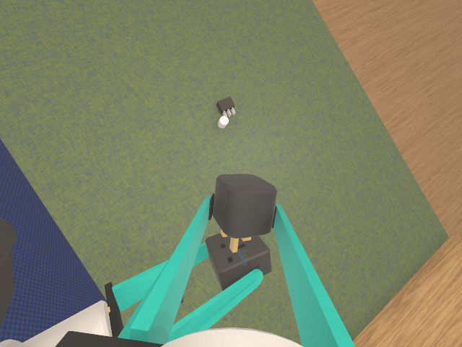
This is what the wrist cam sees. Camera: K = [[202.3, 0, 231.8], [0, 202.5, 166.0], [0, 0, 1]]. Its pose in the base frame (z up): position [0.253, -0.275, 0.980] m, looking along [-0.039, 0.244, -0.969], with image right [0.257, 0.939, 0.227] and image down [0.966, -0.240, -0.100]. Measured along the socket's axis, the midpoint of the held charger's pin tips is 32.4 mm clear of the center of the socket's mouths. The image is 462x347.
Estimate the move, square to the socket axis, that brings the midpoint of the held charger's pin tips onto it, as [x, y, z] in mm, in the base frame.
[-11.1, 1.3, -26.2]

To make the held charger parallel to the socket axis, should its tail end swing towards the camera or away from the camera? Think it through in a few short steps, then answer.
If it were straight, the held charger would be seen about 50° from end-on
It's seen about 57° from end-on
Its tail end leans 57 - 50 = 7° away from the camera, so its tip points towards the camera
Answer: towards

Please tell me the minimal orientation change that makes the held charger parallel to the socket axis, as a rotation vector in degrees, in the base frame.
[6, 2, 15]

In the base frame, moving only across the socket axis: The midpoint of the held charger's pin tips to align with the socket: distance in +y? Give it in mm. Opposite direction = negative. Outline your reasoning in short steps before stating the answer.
Move right ≈ -4.7 mm, along [0.08, 0.98, 0.19]
Move away from the camera ≈ 28.1 mm, along [-0.38, 0.21, -0.90]
y: -4.7 × 0.98 + 28.1 × 0.21 = 1.3 mm
Answer: +1.3

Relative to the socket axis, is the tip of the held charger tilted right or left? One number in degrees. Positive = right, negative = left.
-15

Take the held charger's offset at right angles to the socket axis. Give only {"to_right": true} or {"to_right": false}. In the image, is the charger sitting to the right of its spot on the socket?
{"to_right": true}

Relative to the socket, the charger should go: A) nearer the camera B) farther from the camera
B
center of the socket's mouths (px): (234, 248)
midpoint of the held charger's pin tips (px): (238, 240)
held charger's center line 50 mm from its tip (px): (245, 186)
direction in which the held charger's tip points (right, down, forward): [-0.11, 0.97, 0.22]
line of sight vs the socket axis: 48°
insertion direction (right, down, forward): [0.15, 0.93, 0.34]
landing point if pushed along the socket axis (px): (243, 269)
